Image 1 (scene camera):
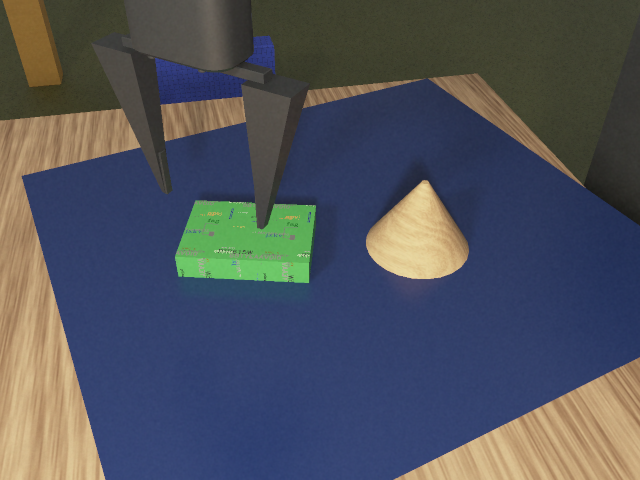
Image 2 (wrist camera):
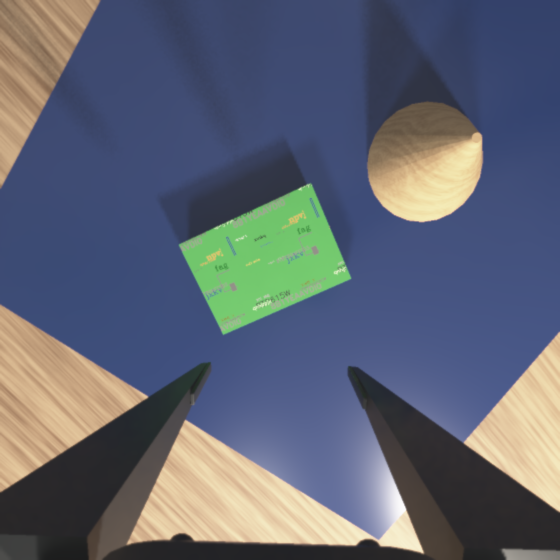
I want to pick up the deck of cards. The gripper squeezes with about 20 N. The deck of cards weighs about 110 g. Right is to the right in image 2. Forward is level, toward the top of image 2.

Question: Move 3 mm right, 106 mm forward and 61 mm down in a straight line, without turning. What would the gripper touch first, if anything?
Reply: Nothing
